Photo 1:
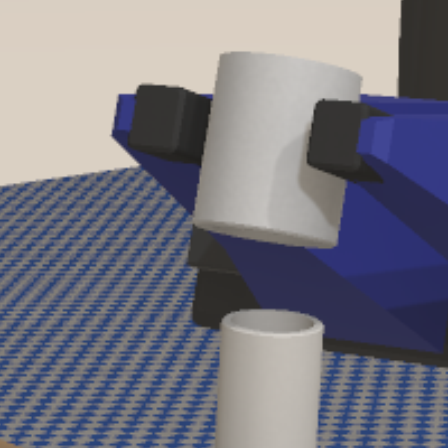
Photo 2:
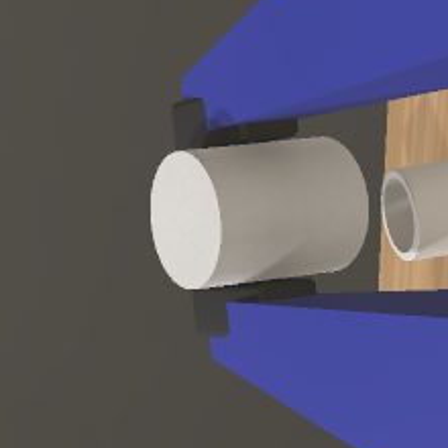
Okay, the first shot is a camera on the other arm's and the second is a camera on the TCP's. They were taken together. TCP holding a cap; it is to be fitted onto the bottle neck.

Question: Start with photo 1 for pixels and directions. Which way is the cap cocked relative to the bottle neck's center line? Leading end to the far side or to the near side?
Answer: near side

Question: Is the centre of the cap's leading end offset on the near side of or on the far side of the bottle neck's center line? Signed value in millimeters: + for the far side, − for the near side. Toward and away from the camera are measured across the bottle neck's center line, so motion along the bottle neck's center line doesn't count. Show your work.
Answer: Photo 1: leading end at (264, 236), bottle neck at (272, 321)
Photo 2: leading end at (327, 204), bottle neck at (398, 215)
Let g be the gap along the axis, d the offset away from photo 1's camera, and s the offset to the right in photo 1
s ≈ -1.4 mm
In photo 1 it looks 9.0 mm out along the axis: 0.97 g + 0.25 d = 9.0
In photo 2 it looks 7.3 mm out along the axis: 0.94 g - 0.3 d - 0.15 s = 7.3
Solving: g = 8.5 mm, d = 3.0 mm
So: 3.0

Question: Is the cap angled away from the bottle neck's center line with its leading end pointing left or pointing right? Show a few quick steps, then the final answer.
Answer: Leading end at (264, 236)
10 mm back along its center line: (278, 144)
If it were straight, that would be at (269, 144)
The difference has a component of 9.6 px right
At about 9.34 px/mm, that's 9.6 / 9.34 = 1.0 mm
Its tail end leans asin(1.0 / 10) = 6° that way, so its leading end points left
So: left
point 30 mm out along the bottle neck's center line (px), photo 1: (287, 42)
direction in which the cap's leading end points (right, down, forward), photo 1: [-0.16, 0.98, -0.13]
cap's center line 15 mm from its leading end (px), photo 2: (211, 217)
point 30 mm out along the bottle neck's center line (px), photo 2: (143, 257)
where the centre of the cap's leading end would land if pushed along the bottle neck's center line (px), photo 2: (401, 191)
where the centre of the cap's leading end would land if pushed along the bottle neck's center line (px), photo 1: (259, 313)

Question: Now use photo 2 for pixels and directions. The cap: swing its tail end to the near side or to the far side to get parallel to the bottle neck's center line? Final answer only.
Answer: far side
